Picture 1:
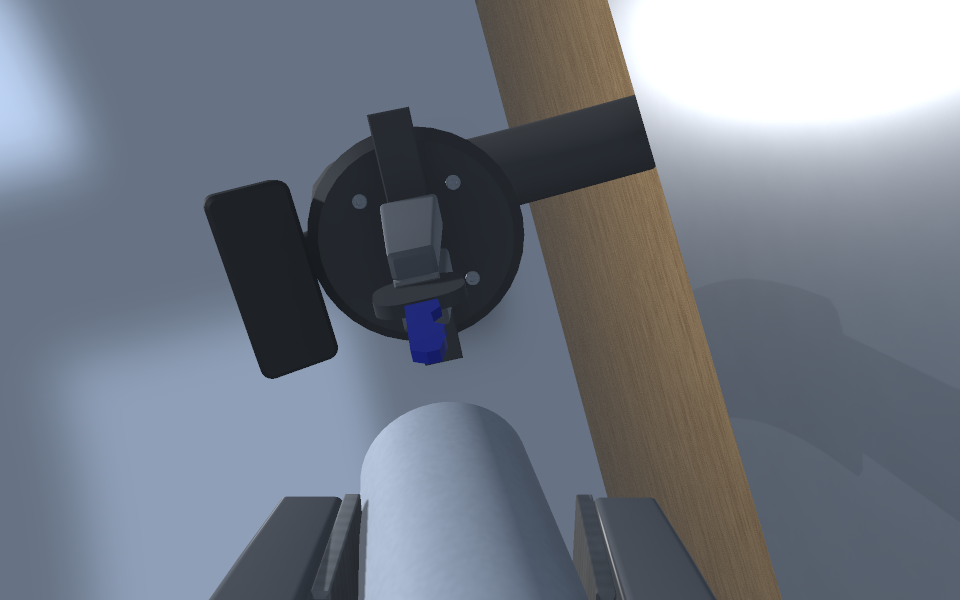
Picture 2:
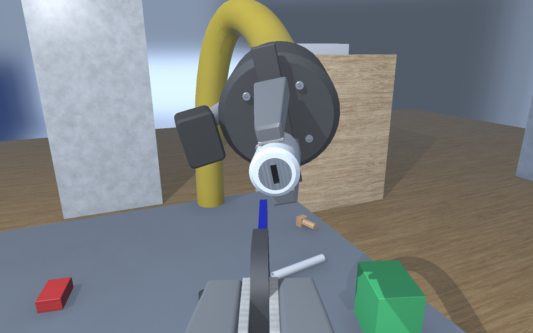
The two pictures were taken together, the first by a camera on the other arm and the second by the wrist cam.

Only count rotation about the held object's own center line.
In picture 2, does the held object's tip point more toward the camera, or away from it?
away
